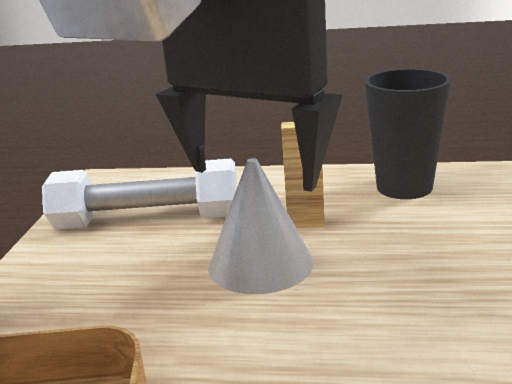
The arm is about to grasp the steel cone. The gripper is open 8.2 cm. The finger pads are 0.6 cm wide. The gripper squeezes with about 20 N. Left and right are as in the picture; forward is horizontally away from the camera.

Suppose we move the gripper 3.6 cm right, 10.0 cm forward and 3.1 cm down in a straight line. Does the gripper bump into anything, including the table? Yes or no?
No
